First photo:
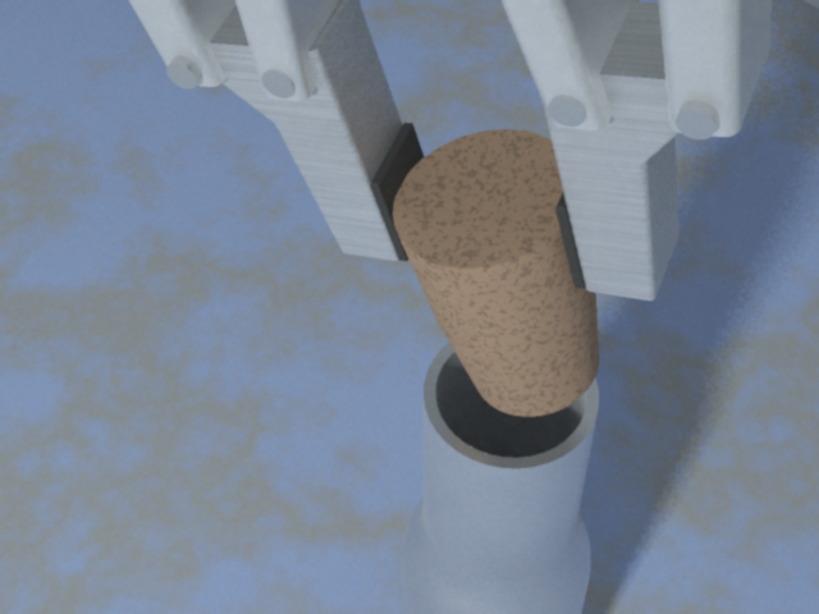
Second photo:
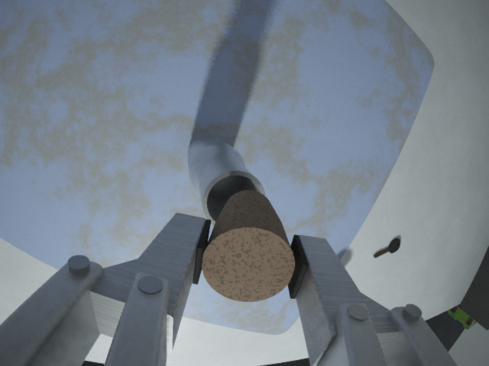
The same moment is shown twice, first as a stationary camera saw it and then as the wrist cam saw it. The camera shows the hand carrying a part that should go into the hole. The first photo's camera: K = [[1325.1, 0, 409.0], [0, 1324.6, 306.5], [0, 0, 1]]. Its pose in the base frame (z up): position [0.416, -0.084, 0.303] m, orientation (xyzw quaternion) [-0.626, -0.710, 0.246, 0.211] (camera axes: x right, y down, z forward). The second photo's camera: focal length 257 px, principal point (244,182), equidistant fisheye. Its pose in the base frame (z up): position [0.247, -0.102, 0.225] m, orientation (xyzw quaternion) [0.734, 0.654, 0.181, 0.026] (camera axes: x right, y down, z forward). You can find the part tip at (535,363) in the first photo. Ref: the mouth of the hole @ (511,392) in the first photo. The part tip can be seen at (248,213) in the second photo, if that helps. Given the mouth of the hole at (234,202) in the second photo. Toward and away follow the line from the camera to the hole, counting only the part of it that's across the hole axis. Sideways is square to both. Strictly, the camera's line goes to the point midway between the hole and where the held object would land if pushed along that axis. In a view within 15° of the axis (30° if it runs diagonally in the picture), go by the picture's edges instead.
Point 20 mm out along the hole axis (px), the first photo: (517,320)
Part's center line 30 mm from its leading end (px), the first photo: (498,239)
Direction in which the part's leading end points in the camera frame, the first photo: [0.25, 0.63, 0.74]
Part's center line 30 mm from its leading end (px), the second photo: (248,251)
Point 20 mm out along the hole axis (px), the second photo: (245,220)
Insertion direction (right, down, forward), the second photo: [-0.23, -0.27, 0.93]
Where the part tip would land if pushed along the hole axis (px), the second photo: (242,203)
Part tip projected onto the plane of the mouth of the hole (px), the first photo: (531,401)
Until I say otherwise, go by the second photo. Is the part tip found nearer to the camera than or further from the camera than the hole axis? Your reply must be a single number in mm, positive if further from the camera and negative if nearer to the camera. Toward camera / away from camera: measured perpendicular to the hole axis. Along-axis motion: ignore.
2.7
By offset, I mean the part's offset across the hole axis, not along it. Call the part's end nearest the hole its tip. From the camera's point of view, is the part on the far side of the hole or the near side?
The far side
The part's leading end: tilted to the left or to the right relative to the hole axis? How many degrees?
Right, 13°
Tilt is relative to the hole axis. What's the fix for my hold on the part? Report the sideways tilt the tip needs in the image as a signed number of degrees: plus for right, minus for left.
-13°
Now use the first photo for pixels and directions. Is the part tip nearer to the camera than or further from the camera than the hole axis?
Nearer
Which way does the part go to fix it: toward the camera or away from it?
Away from the camera, 1.3 mm.
